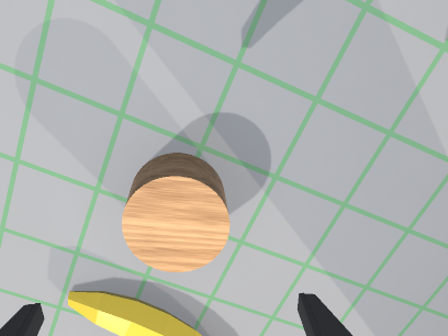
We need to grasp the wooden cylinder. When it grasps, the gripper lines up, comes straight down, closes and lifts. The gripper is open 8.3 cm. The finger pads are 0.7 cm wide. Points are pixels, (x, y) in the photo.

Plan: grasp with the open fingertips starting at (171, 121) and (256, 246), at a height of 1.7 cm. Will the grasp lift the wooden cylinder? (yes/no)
no
